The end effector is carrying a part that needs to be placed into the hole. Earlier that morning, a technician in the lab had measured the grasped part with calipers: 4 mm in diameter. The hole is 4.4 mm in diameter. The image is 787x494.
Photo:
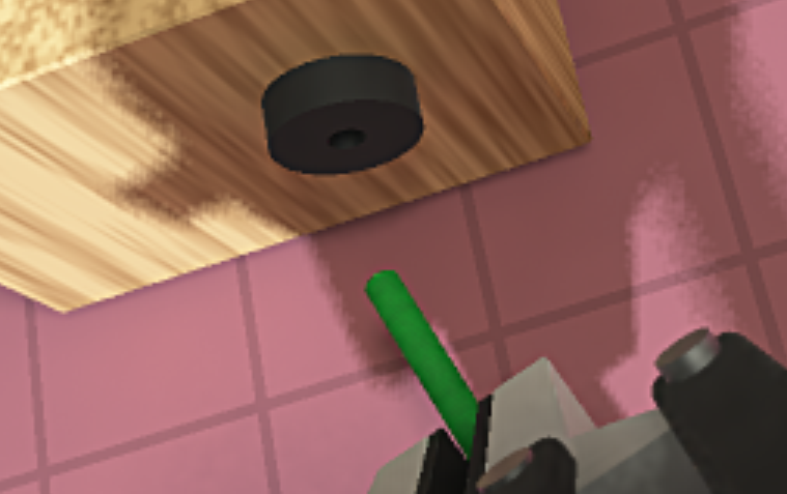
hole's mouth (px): [346, 139]
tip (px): [379, 279]
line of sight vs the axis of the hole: 63°
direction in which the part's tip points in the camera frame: [-0.50, -0.74, 0.45]
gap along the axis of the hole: 15.6 mm
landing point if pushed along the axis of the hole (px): [356, 151]
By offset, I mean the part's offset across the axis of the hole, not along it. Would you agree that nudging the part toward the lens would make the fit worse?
No
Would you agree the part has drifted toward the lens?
No
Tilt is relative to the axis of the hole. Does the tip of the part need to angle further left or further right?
Further right
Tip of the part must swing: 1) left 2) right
2
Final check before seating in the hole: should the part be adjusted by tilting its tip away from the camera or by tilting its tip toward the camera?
It should be adjusted by tilting its tip 7° toward the camera.
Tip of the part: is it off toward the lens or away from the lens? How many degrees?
Away from the lens, 7°
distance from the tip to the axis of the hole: 3.5 mm
